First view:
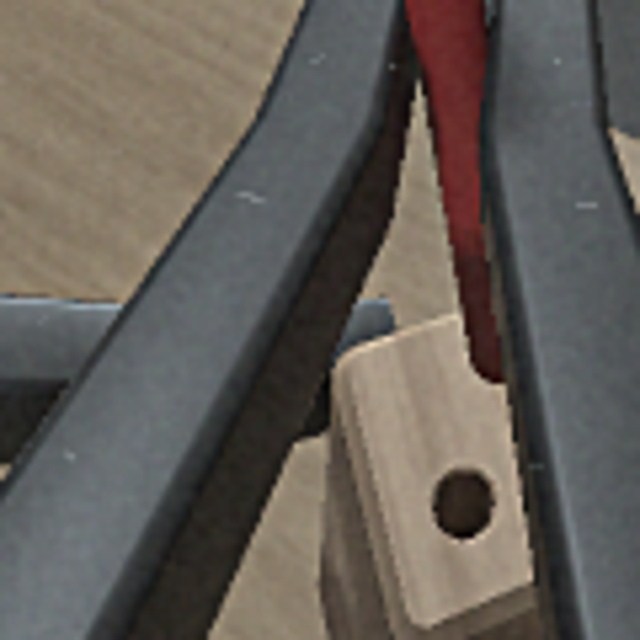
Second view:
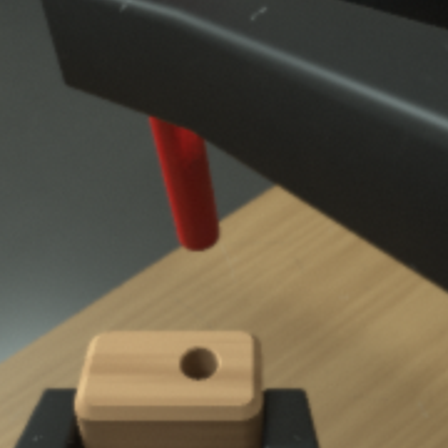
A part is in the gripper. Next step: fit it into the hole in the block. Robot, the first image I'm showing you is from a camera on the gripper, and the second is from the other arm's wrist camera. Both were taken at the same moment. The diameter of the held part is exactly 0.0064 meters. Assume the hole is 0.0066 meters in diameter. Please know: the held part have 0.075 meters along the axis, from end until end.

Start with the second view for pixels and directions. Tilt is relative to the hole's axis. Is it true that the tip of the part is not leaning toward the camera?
Yes
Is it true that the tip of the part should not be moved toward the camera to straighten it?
No
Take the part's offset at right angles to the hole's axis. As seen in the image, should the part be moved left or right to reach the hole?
Left
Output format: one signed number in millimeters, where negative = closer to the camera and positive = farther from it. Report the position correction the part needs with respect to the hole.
-0.8
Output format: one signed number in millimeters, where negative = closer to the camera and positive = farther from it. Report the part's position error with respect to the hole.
0.8
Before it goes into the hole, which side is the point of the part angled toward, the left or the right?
It's angled toward the right.
